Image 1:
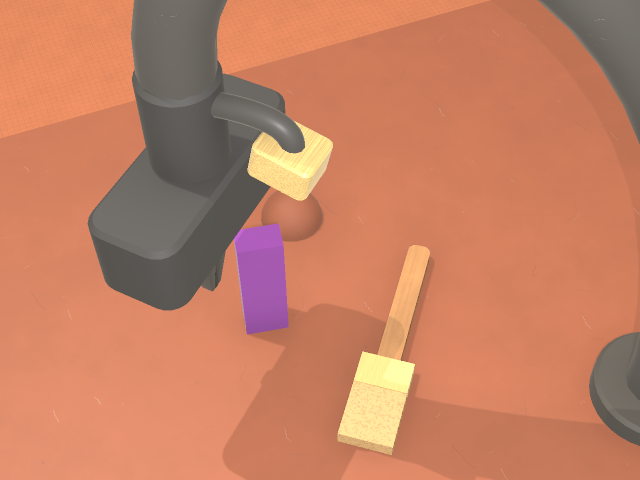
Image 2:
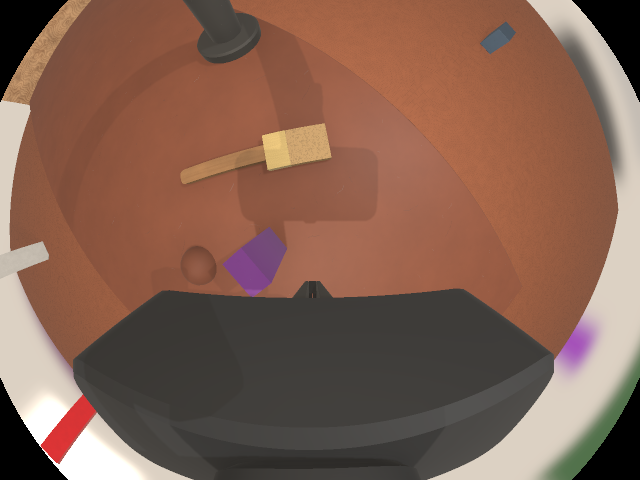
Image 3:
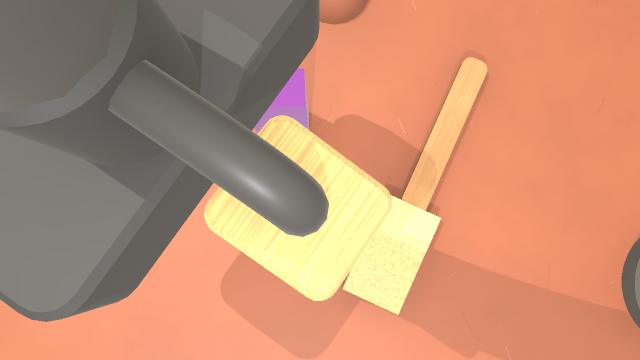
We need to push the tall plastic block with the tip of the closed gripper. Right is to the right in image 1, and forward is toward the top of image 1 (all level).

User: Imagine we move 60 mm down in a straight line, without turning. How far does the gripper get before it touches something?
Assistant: All the way
